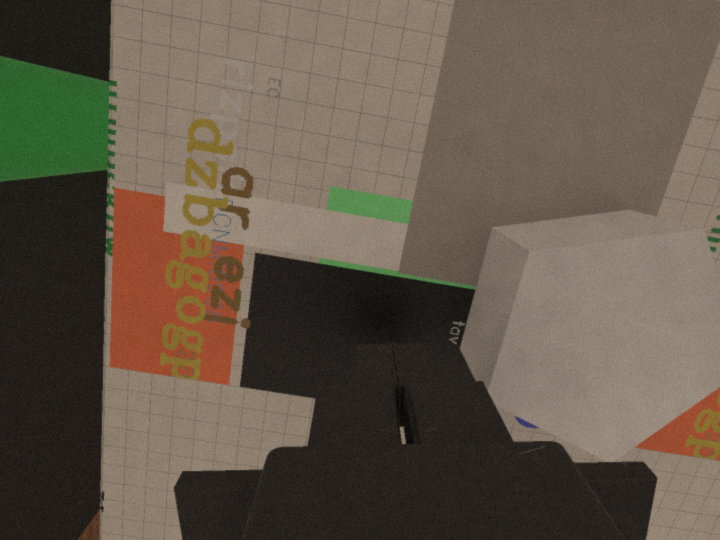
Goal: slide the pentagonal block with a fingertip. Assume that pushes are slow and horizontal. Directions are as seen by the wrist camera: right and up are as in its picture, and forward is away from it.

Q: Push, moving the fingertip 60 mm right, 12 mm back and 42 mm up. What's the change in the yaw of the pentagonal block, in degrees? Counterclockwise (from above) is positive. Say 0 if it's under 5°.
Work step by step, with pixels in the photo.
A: The push goes from (391, 359) to (568, 242).
In the photo, it goes mostly right.
The center of mass is at (584, 324). Projected to the push's height, it's at (578, 319).
The push's line passes above the center of mass.
Pushing right, above the center of mass, turns it clockwise.
Answer: -29
